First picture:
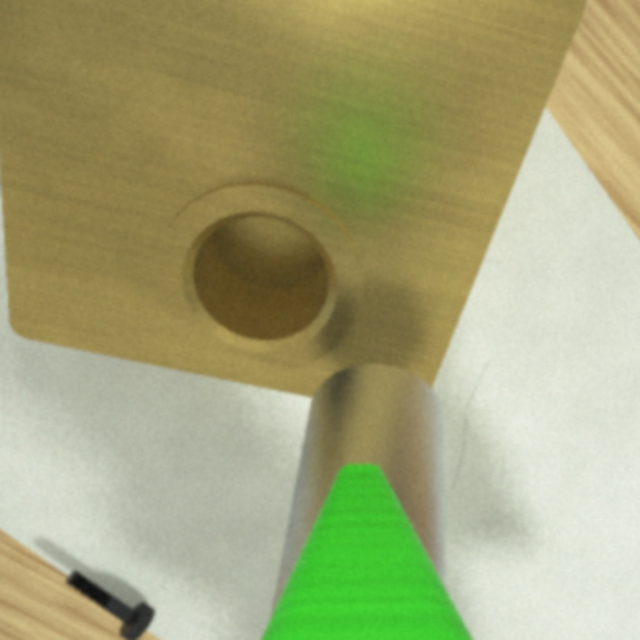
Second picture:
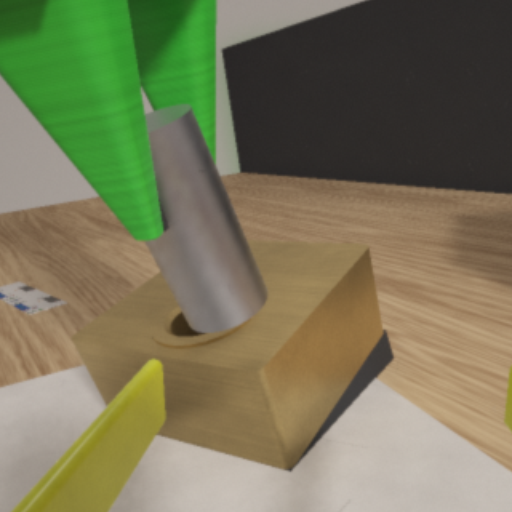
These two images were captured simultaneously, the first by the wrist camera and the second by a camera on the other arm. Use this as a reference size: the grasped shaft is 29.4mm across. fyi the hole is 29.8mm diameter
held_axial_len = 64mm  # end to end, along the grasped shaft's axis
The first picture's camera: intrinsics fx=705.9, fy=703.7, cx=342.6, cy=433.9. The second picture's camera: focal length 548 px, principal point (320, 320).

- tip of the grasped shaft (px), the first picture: (375, 416)
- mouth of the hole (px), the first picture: (260, 286)
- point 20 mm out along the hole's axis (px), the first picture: (249, 334)
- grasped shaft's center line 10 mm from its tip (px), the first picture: (373, 448)
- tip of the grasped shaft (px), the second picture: (228, 305)
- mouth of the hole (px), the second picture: (204, 313)
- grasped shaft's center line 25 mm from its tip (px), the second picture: (198, 243)
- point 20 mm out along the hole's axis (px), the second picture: (188, 270)
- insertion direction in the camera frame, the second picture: [0.20, 0.83, 0.52]
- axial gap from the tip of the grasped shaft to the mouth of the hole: 16.5 mm
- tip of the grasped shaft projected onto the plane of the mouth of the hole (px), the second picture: (241, 344)
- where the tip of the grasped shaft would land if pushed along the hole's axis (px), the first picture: (374, 374)
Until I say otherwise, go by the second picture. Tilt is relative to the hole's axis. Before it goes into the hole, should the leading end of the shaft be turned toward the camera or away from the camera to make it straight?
toward
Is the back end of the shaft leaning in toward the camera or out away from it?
toward
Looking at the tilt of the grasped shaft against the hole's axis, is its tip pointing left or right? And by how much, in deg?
6° right
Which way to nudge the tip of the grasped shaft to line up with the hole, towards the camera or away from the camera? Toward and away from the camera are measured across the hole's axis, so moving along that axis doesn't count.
away
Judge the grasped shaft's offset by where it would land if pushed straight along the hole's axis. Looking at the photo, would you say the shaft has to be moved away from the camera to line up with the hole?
Yes
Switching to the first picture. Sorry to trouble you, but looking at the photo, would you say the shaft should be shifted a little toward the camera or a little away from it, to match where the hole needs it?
toward
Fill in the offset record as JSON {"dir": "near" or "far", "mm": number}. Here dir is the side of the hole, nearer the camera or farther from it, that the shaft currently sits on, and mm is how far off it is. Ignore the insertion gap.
{"dir": "far", "mm": 20.4}
